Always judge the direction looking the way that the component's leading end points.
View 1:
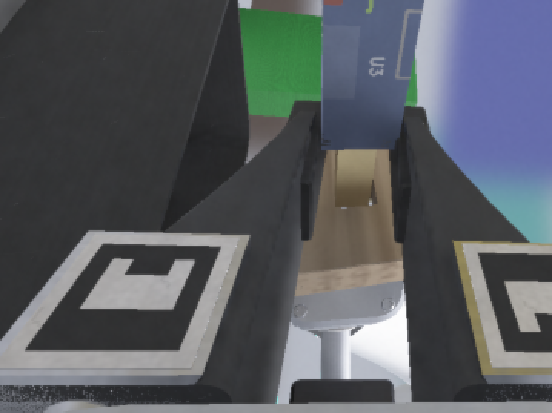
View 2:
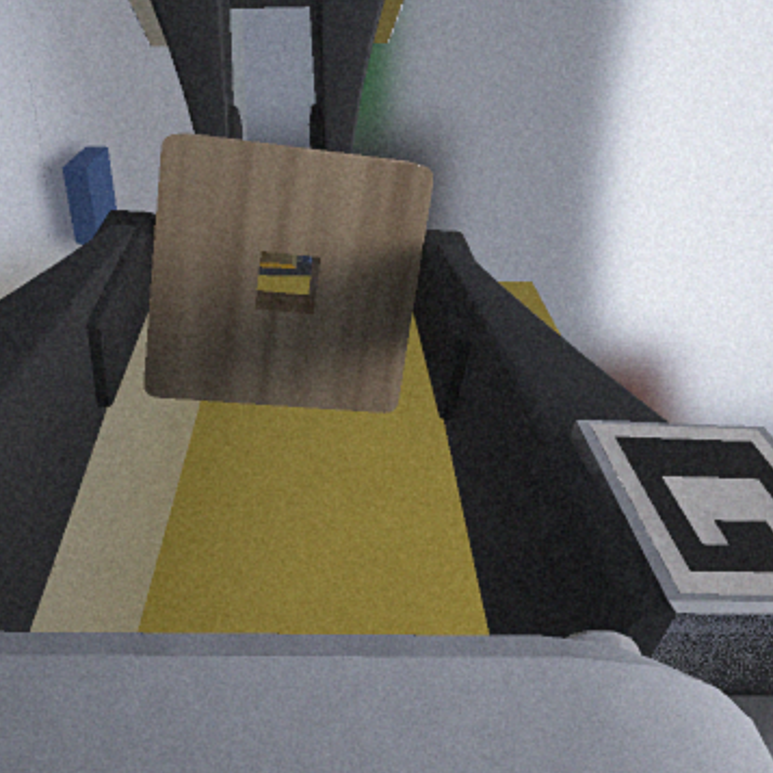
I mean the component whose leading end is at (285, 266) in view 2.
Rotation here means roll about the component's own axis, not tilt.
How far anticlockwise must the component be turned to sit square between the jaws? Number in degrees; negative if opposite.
+3
